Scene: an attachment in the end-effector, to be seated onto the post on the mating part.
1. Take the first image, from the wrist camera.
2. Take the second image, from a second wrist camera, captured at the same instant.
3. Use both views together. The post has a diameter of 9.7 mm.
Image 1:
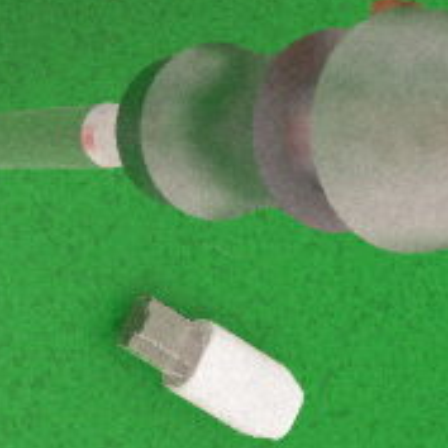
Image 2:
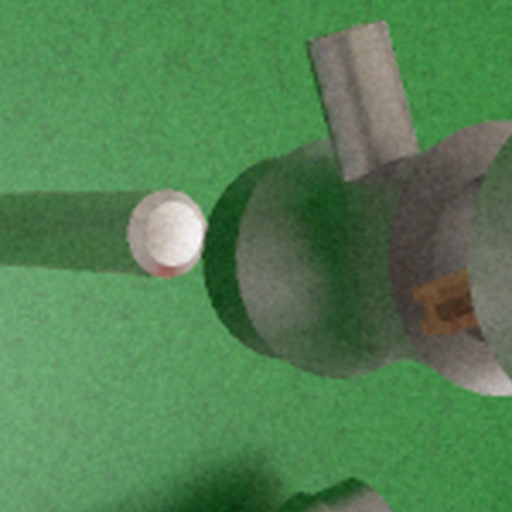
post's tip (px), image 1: (114, 135)
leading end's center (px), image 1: (181, 131)
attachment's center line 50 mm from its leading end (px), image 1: (434, 129)
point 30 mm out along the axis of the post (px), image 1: (220, 129)
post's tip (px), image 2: (173, 233)
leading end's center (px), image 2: (291, 257)
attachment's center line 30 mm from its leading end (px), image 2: (474, 258)
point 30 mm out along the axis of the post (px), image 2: (314, 238)
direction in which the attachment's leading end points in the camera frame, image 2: [-0.43, 0.01, 0.90]
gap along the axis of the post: 24 mm
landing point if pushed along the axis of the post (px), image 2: (180, 252)
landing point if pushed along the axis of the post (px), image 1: (101, 135)
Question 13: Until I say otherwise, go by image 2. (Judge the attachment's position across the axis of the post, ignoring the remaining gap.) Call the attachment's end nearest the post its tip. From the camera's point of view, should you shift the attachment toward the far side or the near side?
The near side
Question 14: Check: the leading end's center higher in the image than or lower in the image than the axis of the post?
lower
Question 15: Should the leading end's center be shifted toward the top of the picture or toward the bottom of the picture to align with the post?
up
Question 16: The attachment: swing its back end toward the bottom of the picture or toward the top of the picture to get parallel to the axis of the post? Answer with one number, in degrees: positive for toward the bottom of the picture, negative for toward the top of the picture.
1.4
